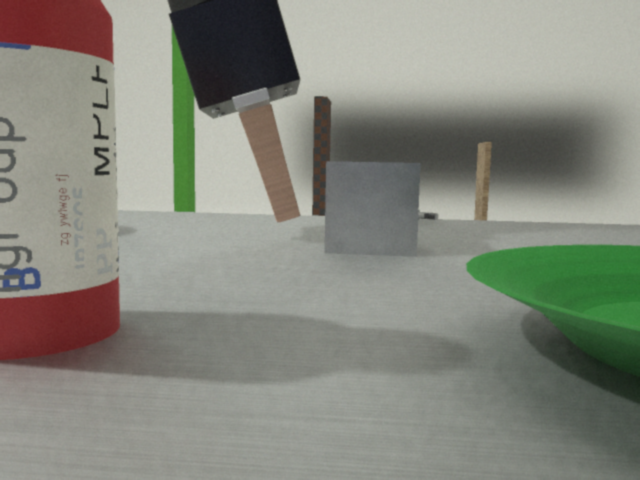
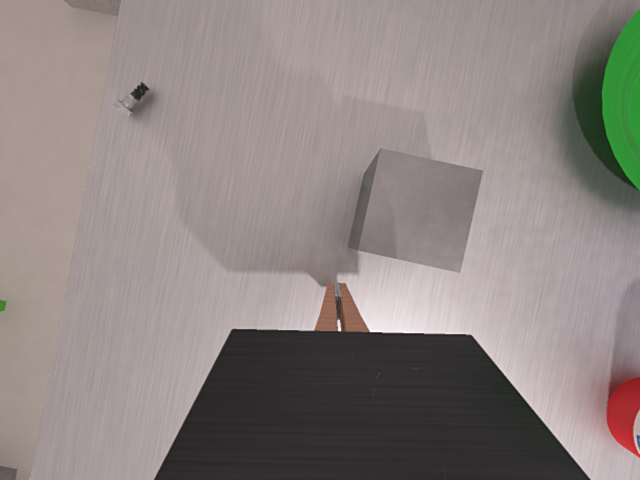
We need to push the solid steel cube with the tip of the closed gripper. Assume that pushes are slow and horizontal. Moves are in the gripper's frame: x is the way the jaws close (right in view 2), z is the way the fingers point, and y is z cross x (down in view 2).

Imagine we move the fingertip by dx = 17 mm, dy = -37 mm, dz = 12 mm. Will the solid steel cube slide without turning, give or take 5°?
No
